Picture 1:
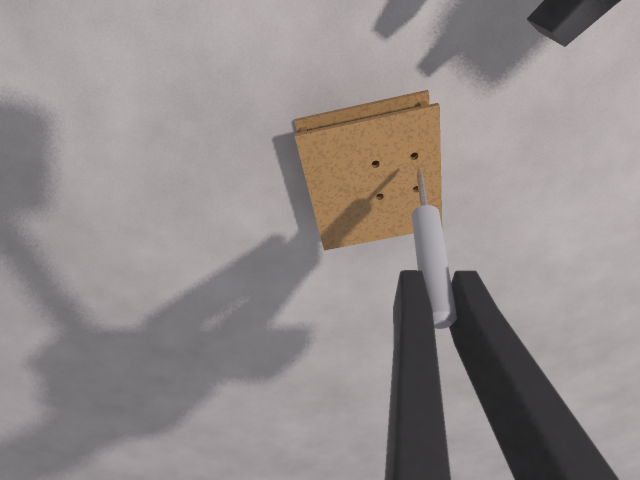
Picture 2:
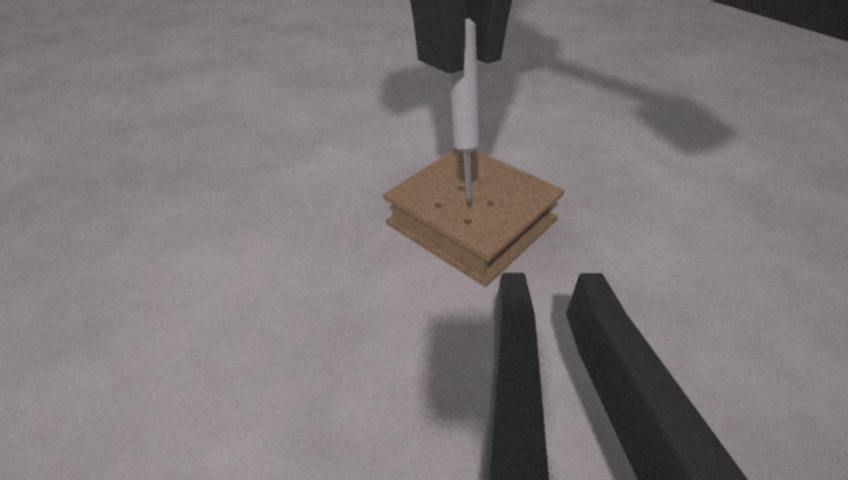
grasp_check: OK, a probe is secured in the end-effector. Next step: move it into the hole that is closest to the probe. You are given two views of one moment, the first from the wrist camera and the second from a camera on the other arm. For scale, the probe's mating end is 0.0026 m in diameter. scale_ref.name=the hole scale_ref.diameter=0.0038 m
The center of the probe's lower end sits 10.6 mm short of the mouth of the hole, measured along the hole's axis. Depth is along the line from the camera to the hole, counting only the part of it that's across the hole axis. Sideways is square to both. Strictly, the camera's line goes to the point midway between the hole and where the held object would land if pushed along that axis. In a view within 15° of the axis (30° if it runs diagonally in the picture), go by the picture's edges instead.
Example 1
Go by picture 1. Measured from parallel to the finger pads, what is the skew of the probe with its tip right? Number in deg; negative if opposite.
3

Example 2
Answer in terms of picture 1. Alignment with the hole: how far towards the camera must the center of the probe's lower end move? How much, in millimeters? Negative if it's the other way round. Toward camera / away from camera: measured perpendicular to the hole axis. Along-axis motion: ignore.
0

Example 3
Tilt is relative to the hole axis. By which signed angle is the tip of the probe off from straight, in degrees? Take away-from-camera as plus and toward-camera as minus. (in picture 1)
-10°
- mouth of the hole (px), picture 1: (414, 156)
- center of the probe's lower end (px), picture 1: (418, 168)
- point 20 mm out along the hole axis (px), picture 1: (425, 178)
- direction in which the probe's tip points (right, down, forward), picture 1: [0.05, -0.80, 0.60]
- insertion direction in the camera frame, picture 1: [-0.05, -0.61, 0.79]
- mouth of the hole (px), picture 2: (467, 221)
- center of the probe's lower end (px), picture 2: (469, 202)
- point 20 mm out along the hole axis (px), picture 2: (469, 186)
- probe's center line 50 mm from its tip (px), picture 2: (463, 84)
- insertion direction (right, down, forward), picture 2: [0.02, 0.72, 0.69]
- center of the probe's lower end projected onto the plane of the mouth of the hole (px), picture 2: (467, 220)
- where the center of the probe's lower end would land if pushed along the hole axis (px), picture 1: (412, 157)
